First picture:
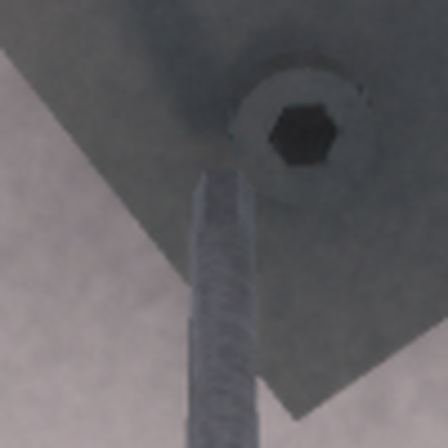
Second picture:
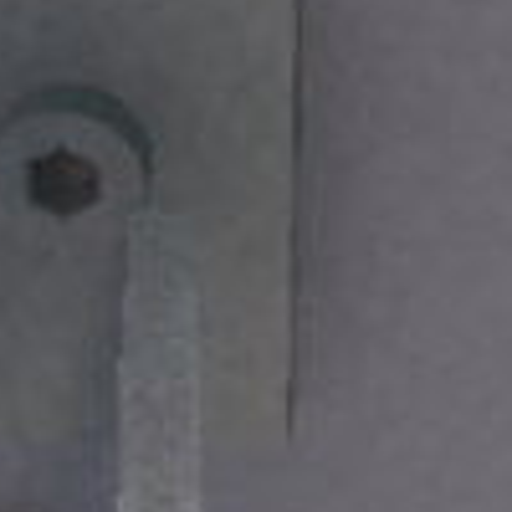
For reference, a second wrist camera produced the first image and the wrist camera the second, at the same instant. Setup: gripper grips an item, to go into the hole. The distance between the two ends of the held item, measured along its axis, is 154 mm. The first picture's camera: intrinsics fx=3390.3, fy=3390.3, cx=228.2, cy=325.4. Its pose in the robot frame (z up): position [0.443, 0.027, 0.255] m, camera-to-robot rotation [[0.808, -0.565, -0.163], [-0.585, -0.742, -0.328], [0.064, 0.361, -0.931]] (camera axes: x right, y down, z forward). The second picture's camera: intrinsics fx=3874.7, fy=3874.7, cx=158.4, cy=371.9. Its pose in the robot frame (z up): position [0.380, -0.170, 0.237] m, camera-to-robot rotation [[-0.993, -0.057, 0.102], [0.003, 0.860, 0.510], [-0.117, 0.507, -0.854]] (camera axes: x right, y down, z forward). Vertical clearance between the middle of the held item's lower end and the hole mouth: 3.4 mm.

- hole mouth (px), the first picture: (303, 137)
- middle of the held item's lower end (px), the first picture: (223, 191)
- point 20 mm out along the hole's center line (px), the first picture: (328, 226)
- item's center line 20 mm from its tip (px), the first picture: (223, 314)
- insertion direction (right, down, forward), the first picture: [-0.06, -0.36, 0.93]
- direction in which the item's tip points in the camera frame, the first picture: [0.00, -0.46, 0.89]
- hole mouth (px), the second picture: (63, 185)
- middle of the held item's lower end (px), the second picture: (159, 231)
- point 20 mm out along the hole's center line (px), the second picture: (18, 336)
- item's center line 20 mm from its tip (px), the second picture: (160, 373)
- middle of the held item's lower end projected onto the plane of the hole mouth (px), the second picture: (165, 207)
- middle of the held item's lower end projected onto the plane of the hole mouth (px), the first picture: (220, 177)
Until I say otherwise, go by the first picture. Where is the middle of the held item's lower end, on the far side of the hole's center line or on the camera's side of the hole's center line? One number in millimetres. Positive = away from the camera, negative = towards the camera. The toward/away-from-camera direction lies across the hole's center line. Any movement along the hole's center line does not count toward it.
2
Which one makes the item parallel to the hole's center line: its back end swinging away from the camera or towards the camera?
towards
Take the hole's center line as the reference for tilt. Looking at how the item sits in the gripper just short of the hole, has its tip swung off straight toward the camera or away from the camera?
Its tip has swung 5.5° toward the camera.
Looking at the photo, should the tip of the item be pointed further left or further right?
It should be pointed further left.
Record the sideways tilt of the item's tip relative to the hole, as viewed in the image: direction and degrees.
Right, 5.0°
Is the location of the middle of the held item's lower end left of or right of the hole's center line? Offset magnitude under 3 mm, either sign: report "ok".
left
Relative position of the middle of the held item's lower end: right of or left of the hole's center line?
left
